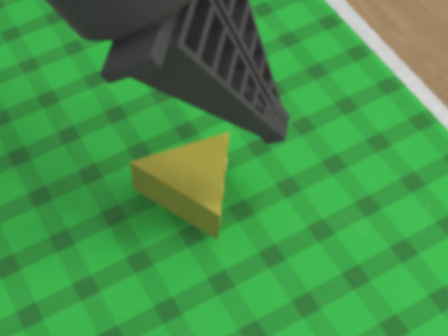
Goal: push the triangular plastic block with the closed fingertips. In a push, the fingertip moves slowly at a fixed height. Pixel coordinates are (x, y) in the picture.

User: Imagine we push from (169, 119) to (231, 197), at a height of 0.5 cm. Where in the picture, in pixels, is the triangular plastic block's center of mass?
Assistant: (192, 182)

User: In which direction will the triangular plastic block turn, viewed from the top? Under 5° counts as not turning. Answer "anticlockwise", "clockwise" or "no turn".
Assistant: clockwise
